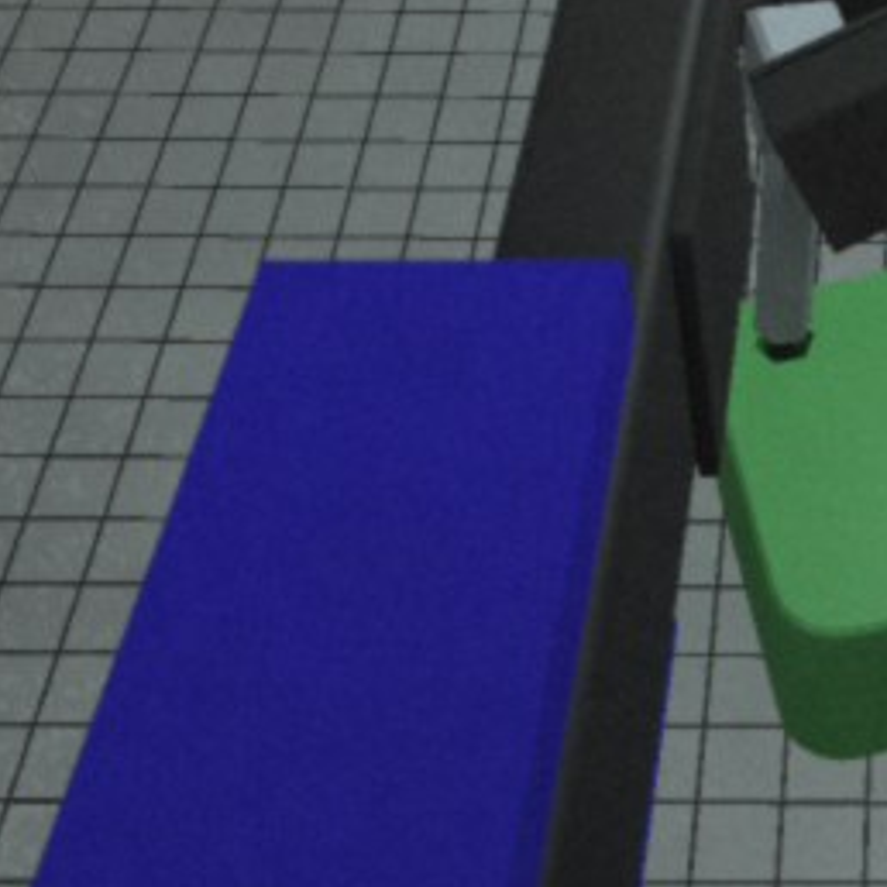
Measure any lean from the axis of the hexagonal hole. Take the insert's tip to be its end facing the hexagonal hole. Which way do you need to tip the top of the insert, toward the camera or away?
toward
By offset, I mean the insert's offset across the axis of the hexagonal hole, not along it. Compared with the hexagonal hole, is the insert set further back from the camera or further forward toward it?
Further back
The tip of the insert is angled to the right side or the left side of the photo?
It is angled to the left side.
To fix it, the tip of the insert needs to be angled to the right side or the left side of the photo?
It needs to be angled to the right side.
